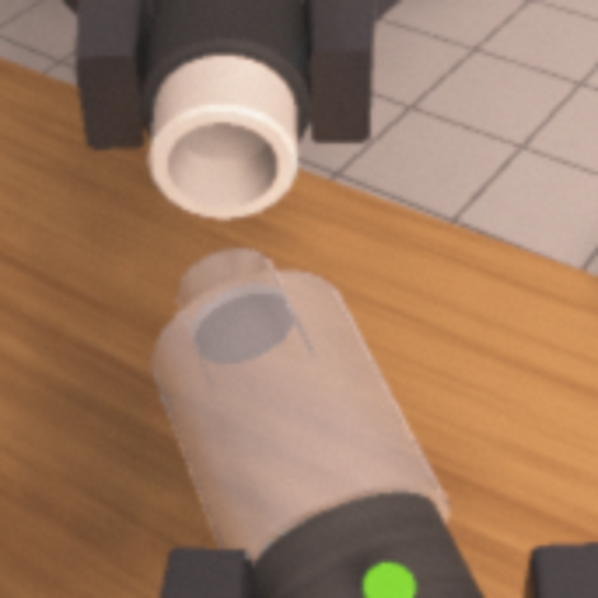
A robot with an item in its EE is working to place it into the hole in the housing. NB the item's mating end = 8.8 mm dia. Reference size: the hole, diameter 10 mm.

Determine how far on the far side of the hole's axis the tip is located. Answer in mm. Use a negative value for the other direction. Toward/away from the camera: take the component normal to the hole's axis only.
4.4
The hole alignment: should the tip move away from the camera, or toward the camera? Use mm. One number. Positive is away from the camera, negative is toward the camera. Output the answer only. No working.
-4.4
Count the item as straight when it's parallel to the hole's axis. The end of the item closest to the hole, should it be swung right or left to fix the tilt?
It should be swung right.
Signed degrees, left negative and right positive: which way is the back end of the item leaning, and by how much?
+19°
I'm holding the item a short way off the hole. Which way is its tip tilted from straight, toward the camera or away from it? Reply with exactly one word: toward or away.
toward
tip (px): (224, 283)
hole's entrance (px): (222, 166)
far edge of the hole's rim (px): (221, 207)
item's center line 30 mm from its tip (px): (358, 582)
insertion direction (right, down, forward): [-0.08, -0.62, 0.78]
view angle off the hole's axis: 40°
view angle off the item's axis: 51°
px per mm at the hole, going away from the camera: 8.5
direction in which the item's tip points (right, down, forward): [-0.40, -0.63, 0.67]
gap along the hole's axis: 10.2 mm
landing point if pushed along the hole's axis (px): (226, 203)
